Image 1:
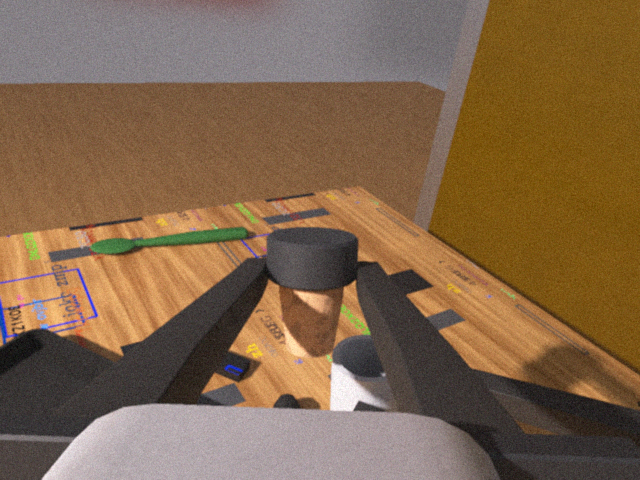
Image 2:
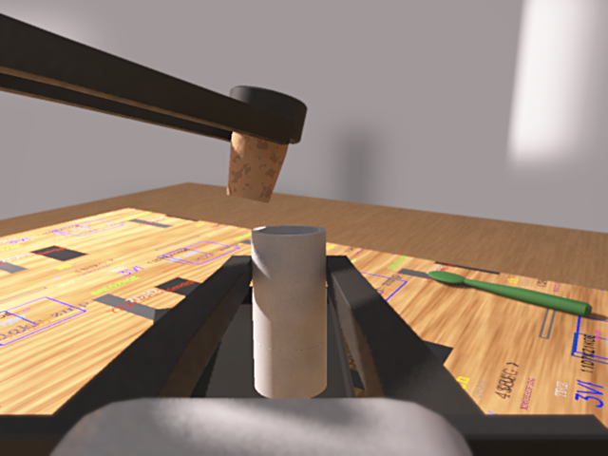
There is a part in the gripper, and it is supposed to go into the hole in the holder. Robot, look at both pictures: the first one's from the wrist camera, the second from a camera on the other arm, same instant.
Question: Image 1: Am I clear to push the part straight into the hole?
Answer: No. Tilt the part's back end 14 deg towards the camera, pivoting on its tip. Shift the part 22.8 mm right and 9.7 mm away from the camera. Then push it straight in.
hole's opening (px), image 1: x=368, y=356
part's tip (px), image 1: x=310, y=347
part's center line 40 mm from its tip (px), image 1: x=312, y=244
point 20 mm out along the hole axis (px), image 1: x=371, y=315
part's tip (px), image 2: x=248, y=198
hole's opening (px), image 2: x=288, y=230
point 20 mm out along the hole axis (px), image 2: x=288, y=178
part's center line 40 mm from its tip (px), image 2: x=268, y=105
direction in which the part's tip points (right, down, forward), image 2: [-0.21, 0.98, 0.04]
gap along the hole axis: 11.0 mm
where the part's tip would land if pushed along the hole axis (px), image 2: x=248, y=224
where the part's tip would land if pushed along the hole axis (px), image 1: x=309, y=370
